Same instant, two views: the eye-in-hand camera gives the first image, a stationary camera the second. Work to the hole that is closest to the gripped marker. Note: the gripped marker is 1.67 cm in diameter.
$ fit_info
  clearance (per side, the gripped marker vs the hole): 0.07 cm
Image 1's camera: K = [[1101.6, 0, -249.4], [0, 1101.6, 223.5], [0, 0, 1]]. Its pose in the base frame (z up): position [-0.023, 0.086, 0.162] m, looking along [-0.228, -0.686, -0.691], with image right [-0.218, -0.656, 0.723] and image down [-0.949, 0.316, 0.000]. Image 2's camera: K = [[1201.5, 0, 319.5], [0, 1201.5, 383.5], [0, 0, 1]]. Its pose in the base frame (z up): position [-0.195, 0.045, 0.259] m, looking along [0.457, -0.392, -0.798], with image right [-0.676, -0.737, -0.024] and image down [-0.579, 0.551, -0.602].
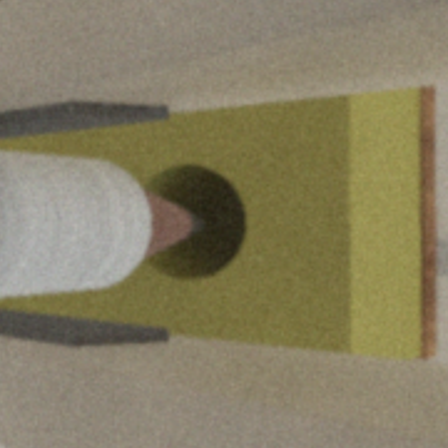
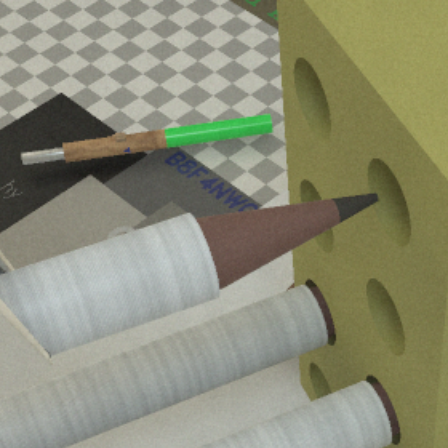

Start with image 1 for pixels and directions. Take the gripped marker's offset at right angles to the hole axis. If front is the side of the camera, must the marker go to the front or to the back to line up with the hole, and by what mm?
To the back, 3 mm.
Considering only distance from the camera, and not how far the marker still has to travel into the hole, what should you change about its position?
Move it farther from the camera
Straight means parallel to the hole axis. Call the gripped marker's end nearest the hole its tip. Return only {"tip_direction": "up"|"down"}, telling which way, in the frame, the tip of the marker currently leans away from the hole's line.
{"tip_direction": "down"}
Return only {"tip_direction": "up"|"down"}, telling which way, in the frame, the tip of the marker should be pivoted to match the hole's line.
{"tip_direction": "up"}
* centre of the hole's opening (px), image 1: [186, 222]
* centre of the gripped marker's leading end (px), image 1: [198, 223]
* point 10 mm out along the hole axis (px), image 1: [159, 224]
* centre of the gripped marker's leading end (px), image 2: [376, 197]
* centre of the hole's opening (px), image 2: [388, 202]
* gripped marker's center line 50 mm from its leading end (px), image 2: [131, 280]
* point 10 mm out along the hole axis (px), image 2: [343, 219]
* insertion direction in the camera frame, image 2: [0.90, -0.36, 0.25]
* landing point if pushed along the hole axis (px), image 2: [389, 192]
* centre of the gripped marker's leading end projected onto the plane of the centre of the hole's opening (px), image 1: [205, 223]
